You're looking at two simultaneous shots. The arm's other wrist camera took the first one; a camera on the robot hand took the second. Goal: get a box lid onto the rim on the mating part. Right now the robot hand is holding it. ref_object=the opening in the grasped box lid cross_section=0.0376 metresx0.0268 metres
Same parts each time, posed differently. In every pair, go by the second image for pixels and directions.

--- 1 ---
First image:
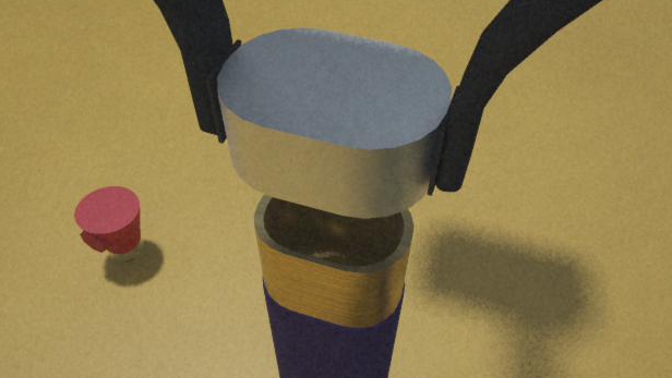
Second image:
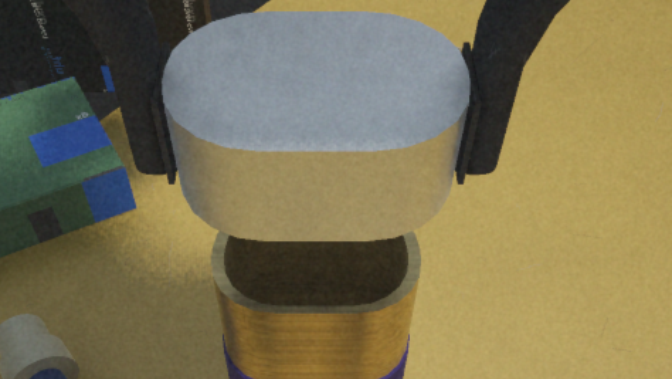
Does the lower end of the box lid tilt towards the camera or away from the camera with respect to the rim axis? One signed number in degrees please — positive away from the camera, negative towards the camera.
0

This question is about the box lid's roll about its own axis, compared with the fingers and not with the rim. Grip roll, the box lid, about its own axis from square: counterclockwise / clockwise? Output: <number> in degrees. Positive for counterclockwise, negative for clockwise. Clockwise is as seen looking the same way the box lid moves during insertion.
0

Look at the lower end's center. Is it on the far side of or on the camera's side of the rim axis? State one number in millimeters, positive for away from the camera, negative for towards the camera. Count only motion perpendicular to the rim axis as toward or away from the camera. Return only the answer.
0

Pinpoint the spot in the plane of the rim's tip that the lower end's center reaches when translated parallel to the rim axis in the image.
(316,254)

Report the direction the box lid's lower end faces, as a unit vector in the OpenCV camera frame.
[0.00, 0.56, 0.83]

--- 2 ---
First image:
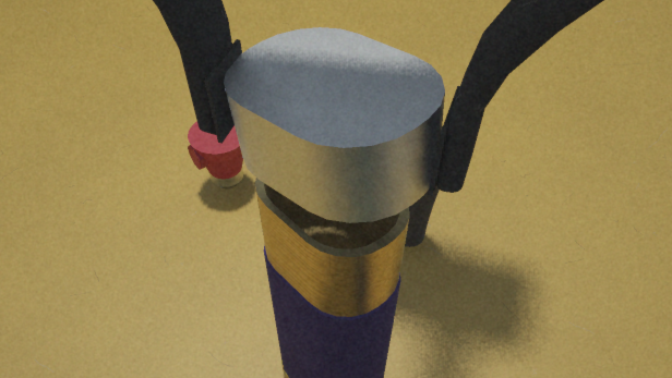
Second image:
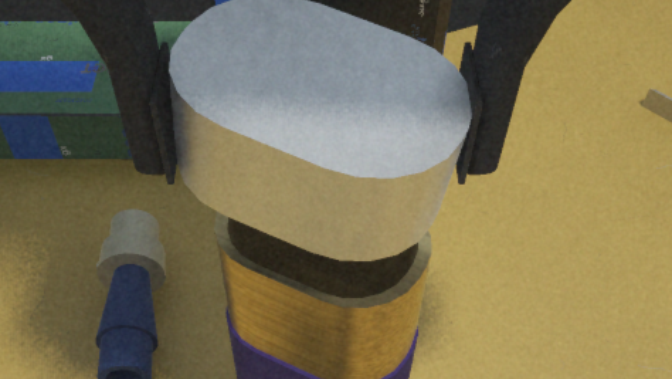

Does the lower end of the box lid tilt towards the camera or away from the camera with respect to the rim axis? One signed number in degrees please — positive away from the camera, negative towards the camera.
2

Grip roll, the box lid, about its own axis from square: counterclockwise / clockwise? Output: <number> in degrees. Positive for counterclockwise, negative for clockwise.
-25

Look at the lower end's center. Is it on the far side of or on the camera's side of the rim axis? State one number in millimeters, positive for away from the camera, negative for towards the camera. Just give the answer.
1

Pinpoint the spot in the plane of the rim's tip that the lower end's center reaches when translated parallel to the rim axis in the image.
(311,226)

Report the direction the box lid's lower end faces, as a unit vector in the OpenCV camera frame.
[-0.10, 0.53, 0.84]

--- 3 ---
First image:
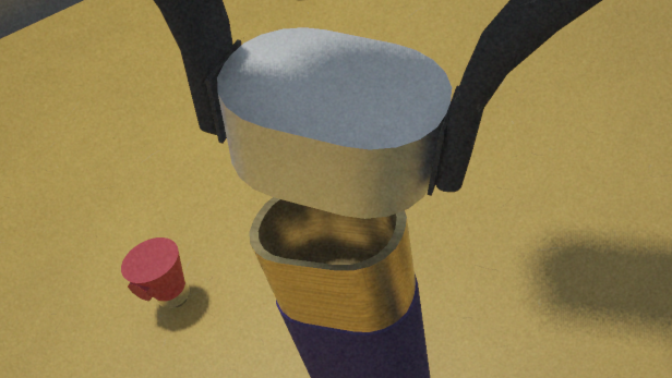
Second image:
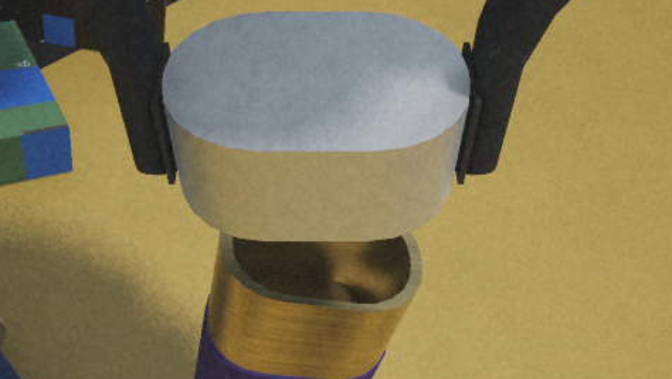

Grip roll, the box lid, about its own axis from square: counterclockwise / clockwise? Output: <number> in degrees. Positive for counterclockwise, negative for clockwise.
0

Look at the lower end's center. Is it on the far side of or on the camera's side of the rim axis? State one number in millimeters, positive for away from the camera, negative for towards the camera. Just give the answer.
-3

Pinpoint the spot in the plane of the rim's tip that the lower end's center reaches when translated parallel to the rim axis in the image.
(292,250)

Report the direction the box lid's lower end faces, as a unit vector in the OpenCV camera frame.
[0.00, 0.56, 0.83]
